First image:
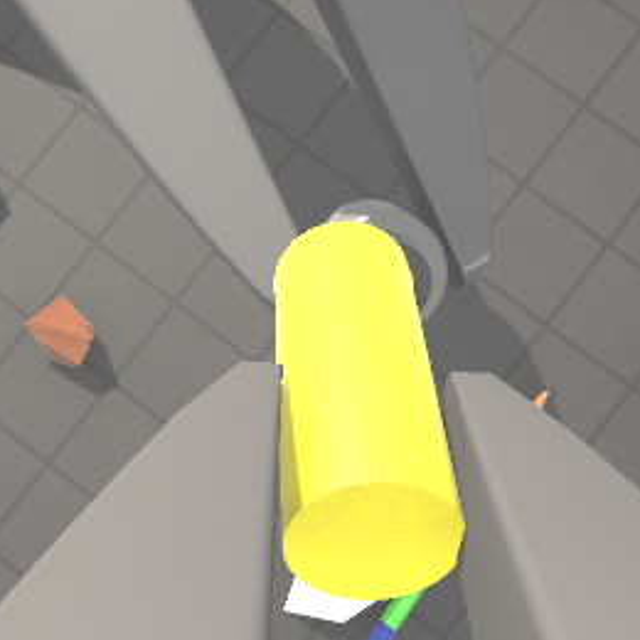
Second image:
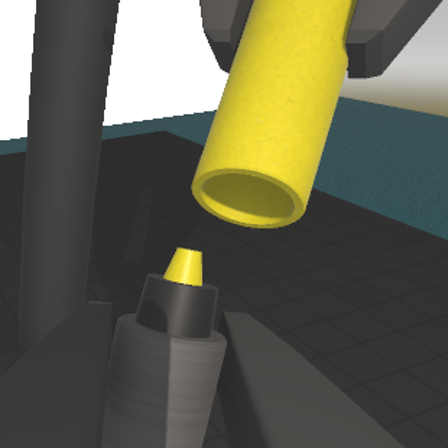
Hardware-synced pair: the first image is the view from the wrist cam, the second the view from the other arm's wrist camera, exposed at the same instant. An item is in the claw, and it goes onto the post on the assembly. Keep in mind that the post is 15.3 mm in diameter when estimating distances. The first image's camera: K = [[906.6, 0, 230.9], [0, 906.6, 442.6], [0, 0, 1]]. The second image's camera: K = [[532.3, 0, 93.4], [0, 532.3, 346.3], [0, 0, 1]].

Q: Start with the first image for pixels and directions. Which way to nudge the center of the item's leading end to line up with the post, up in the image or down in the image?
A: Down
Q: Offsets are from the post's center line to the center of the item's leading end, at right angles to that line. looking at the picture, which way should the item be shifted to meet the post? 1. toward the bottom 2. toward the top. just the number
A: 1
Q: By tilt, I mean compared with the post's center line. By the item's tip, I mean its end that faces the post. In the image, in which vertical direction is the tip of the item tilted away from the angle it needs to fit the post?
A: Up
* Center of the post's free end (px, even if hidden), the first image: [394, 289]
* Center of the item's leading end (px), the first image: [341, 279]
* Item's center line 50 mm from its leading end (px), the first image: [373, 540]
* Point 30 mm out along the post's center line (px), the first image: [419, 326]
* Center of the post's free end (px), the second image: [189, 249]
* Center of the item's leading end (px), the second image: [246, 200]
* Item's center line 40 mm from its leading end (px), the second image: [306, 9]
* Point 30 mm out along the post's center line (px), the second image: [227, 79]
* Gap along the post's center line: 10.1 mm
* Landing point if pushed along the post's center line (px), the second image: [232, 259]
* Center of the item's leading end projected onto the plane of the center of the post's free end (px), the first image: [337, 270]
